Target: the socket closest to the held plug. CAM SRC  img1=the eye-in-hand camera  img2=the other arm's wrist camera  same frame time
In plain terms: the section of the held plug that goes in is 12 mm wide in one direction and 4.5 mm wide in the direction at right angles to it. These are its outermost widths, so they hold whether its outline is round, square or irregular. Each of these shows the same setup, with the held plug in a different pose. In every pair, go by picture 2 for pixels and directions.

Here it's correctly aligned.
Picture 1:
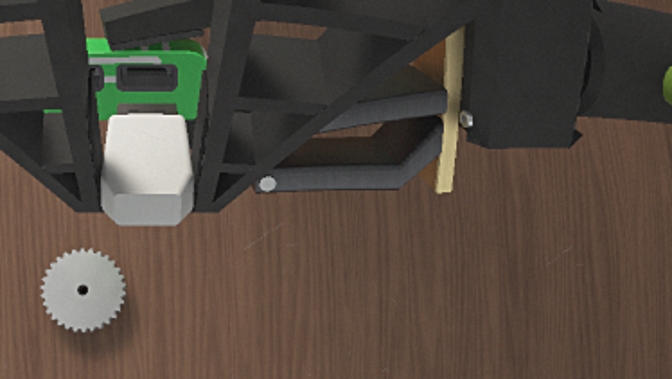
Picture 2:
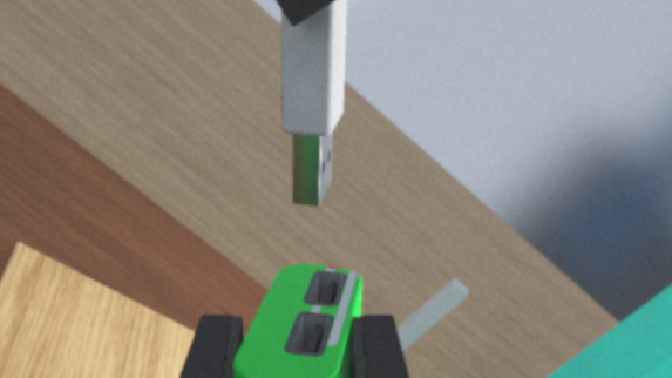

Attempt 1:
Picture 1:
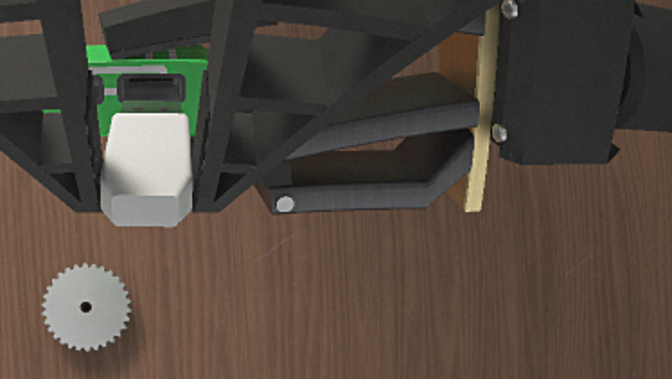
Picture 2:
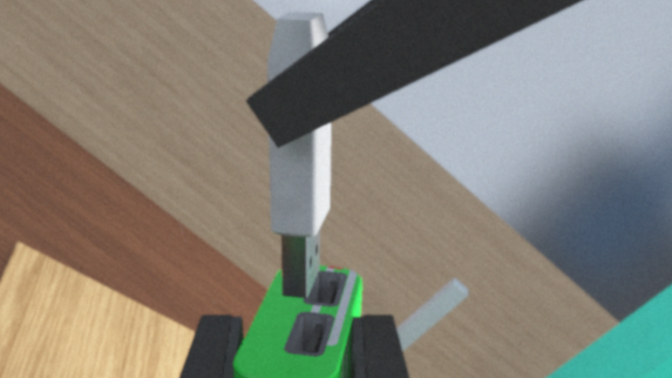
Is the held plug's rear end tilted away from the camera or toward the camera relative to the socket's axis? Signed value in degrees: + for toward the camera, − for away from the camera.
-2
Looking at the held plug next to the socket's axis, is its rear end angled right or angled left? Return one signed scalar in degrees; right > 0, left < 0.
-1
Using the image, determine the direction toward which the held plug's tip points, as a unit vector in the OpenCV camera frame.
[-0.01, 0.90, 0.44]
